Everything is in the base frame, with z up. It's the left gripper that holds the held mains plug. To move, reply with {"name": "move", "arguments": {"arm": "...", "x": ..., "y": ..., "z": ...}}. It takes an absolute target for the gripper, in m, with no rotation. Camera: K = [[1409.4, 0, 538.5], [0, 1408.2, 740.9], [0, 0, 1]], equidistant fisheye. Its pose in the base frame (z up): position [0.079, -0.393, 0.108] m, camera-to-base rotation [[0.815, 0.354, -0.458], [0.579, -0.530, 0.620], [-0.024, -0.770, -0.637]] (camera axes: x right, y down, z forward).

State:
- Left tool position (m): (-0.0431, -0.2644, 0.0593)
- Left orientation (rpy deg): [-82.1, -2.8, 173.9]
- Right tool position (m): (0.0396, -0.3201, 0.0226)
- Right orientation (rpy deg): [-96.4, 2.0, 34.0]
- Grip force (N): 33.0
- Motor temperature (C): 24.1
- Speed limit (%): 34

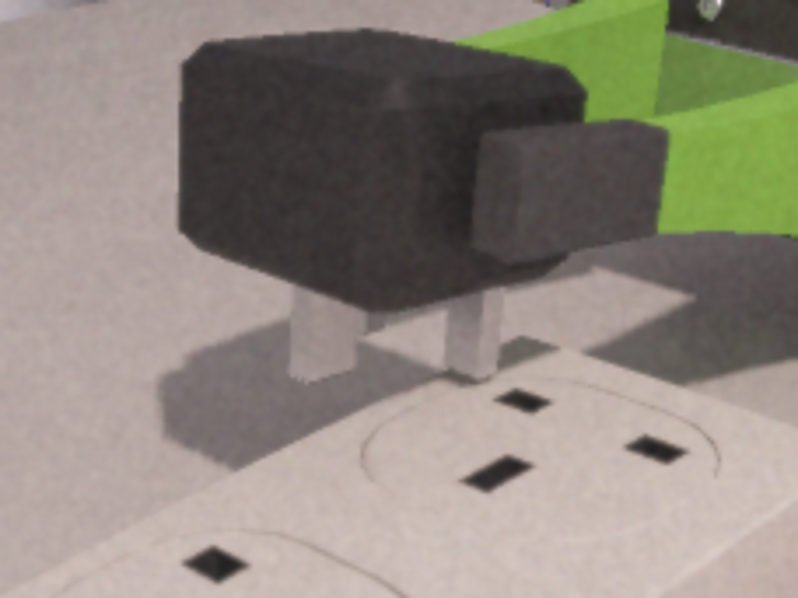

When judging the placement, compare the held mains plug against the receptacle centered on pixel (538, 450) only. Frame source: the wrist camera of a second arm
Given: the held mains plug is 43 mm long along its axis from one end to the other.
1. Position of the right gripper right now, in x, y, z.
(0.0396, -0.3201, 0.0226)
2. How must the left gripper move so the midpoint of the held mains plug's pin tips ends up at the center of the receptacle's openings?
{"name": "move", "arguments": {"arm": "left", "x": -0.0115, "y": -0.2679, "z": 0.0560}}
